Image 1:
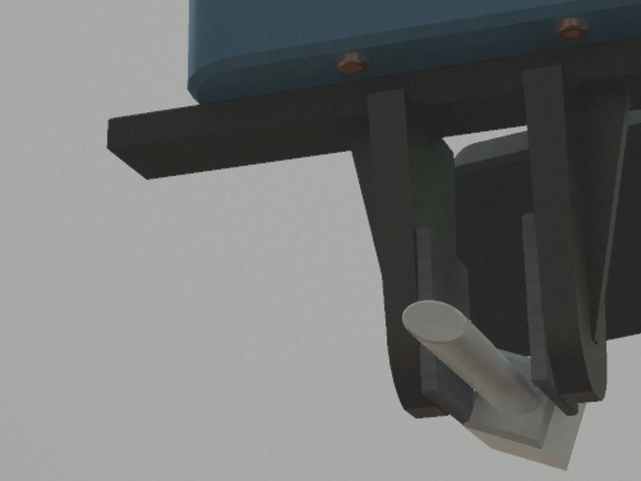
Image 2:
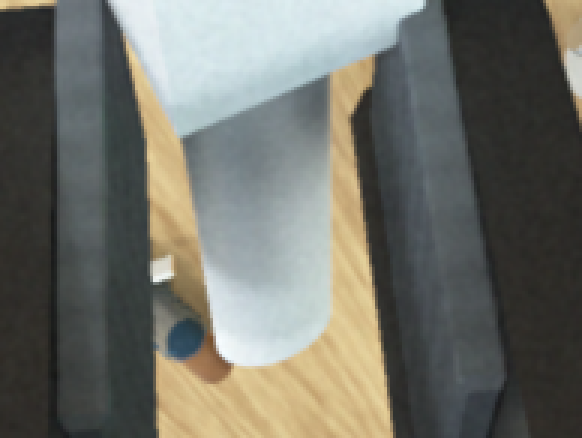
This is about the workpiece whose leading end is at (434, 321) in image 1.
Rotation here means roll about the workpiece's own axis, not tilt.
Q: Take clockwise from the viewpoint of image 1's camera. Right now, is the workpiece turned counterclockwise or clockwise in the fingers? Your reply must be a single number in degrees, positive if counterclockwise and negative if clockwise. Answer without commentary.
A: -21
